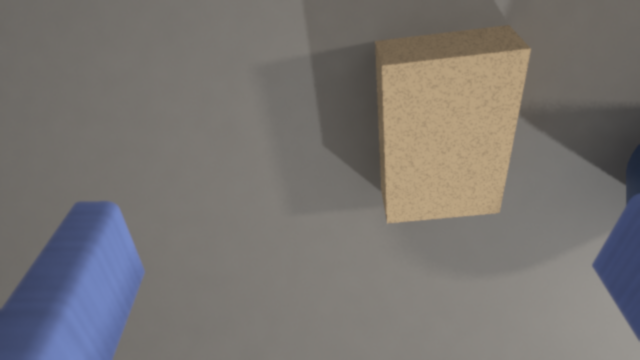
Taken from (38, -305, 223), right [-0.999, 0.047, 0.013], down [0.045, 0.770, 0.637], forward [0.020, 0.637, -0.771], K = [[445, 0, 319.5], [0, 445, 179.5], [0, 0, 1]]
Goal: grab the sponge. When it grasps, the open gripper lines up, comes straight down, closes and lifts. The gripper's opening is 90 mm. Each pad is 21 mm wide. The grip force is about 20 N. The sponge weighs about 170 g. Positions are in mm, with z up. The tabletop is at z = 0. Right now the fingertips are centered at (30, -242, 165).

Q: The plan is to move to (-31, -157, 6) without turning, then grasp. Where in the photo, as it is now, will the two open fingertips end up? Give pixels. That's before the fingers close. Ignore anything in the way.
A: (367, 133) and (521, 131)

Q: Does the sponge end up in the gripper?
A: Yes

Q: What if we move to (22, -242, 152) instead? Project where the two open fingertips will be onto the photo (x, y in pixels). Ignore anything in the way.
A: (189, 194) and (616, 187)

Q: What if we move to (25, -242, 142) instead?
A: (187, 164) and (579, 158)

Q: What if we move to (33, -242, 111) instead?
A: (183, 99) and (501, 94)

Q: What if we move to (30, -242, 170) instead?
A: (123, 262) and (624, 254)

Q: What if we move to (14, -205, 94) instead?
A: (268, 164) and (515, 161)

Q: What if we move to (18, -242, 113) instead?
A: (235, 99) and (558, 95)

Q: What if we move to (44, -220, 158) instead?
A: (112, 285) and (499, 279)
